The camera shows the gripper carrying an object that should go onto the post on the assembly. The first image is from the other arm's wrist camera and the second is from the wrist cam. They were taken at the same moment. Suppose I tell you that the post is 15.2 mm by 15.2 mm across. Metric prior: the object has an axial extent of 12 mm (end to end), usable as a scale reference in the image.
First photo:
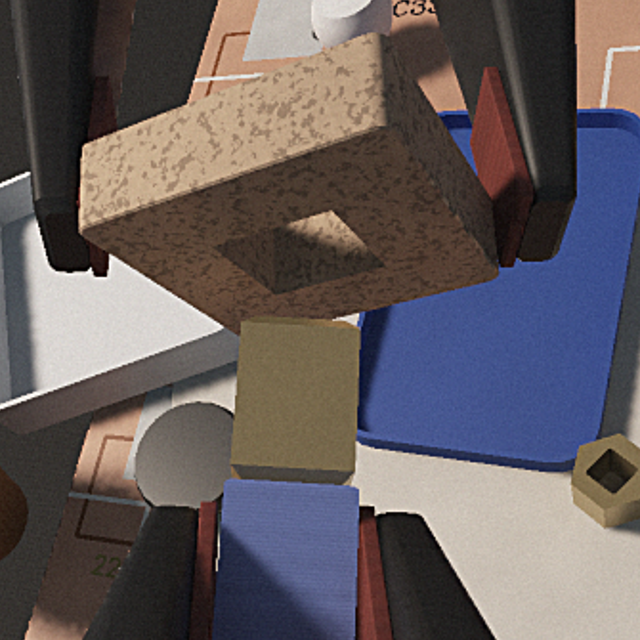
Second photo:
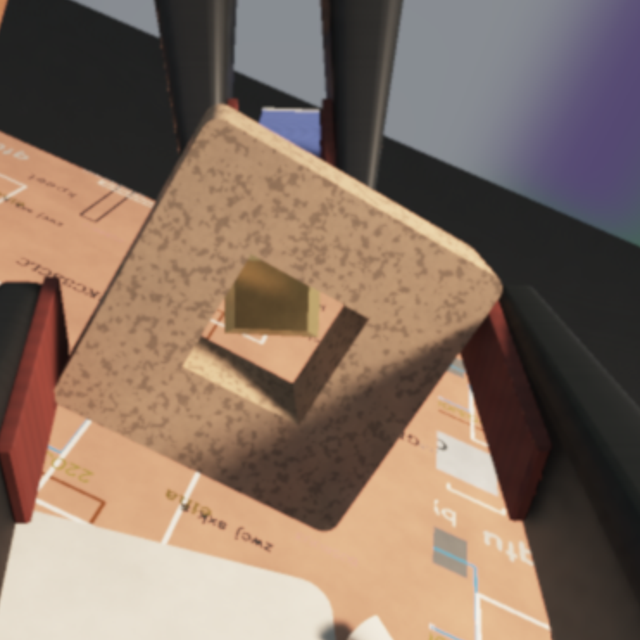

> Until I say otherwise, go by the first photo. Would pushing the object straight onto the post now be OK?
No. Swing the object's rear end 5° right, pivoting on its leading end. Turn it 29° counterclockwise, as seen from its rear end. Move the object 2.6 mm to the far side. Then slide it straight on.
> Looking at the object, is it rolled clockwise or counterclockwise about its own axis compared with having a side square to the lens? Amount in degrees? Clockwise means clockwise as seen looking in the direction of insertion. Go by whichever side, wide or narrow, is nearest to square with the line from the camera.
clockwise, 26°
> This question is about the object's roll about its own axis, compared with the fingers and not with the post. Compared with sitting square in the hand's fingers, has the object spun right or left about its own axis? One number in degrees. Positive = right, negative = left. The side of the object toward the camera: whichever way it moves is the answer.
-29
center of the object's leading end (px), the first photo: [301, 256]
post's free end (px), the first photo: [299, 336]
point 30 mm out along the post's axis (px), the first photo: [309, 146]
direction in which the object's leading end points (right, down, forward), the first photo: [0.02, 0.96, -0.29]
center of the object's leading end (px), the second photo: [271, 306]
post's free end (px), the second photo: [271, 295]
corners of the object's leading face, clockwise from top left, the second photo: [213, 97], [481, 253], [321, 486], [65, 359]
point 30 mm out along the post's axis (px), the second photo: [261, 388]
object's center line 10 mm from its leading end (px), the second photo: [274, 335]
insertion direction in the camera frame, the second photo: [0.05, -0.31, 0.95]
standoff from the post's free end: 10.6 mm
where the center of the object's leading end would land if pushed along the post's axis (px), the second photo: [274, 280]
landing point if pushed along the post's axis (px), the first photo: [297, 328]
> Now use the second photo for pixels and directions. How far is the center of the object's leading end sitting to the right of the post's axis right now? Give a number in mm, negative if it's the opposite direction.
+0.2
